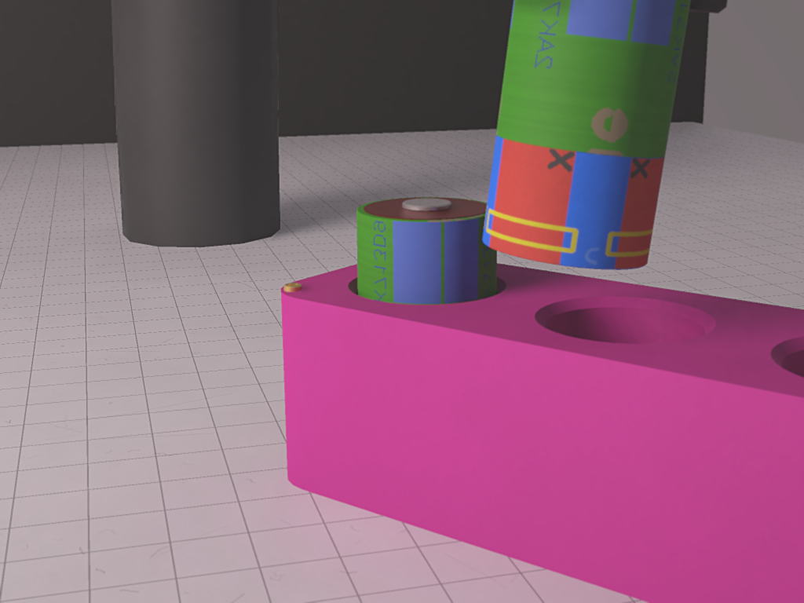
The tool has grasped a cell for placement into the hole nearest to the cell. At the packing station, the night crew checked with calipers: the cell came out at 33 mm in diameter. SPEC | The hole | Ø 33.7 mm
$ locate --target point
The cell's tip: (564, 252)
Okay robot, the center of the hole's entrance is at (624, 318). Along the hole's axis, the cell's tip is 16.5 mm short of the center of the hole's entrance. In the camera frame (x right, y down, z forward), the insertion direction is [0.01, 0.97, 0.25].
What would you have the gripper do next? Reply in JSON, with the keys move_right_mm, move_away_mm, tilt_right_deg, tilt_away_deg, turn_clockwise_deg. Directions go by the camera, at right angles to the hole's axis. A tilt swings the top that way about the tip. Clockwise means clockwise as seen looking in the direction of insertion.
{"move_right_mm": 12.6, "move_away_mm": 12.0, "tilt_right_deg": -7, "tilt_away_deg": -2, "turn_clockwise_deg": 0}
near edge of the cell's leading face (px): (561, 266)
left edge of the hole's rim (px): (544, 315)
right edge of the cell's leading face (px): (647, 263)
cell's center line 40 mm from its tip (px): (594, 48)
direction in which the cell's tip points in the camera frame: [-0.11, 0.97, 0.23]
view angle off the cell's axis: 80°
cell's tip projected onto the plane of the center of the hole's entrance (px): (562, 331)
